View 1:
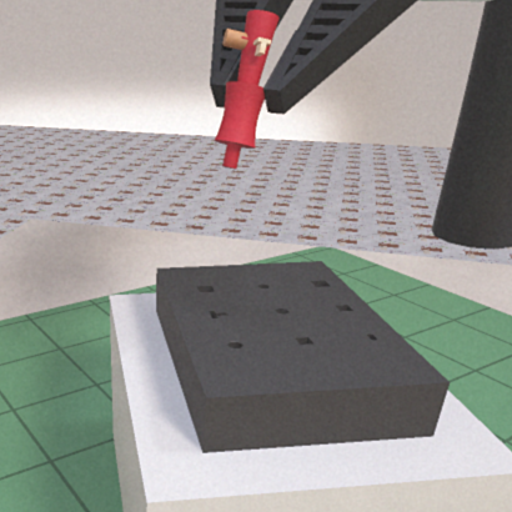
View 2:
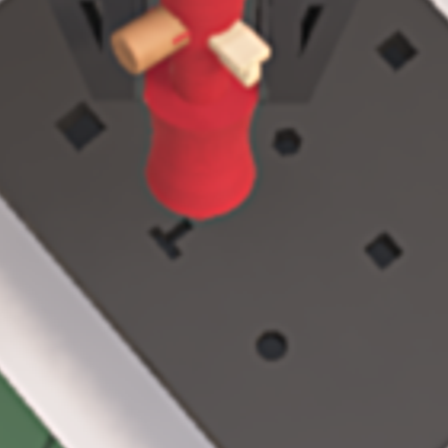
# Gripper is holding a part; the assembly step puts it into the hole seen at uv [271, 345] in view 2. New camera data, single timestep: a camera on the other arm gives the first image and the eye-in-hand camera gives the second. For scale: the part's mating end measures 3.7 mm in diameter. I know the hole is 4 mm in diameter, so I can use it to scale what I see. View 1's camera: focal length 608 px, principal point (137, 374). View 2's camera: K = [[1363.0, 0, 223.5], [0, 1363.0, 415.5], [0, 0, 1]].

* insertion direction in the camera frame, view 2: [0.00, 0.13, 0.99]
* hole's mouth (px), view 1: (235, 344)
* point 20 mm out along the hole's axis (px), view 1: (241, 275)
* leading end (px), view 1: (229, 167)
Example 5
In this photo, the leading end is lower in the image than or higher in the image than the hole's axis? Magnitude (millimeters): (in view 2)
higher, 6.1 mm
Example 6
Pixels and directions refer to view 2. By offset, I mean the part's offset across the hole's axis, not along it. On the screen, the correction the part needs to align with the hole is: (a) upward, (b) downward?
(b) downward
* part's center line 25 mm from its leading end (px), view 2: (201, 30)
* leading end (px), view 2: (199, 204)
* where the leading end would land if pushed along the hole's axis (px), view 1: (217, 328)
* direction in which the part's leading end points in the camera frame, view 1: [-0.19, 0.94, 0.28]
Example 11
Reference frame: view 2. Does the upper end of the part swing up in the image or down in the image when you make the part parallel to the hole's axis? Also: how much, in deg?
down, 18°
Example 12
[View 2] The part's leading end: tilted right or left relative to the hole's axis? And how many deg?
left, 1°
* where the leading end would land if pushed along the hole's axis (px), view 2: (205, 299)
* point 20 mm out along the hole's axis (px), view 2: (277, 314)
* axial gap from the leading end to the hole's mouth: 44.4 mm
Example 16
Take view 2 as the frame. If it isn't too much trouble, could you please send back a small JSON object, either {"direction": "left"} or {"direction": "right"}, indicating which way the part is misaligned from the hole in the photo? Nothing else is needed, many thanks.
{"direction": "left"}
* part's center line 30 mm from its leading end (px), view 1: (258, 34)
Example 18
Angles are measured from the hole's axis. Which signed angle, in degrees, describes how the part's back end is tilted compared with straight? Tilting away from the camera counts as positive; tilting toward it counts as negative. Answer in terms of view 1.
+16°
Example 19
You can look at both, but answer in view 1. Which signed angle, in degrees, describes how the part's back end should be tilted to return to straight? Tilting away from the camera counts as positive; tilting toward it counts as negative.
-16°
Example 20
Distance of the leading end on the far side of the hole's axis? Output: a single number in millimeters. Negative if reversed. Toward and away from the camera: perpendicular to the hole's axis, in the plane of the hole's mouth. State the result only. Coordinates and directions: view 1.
9.1
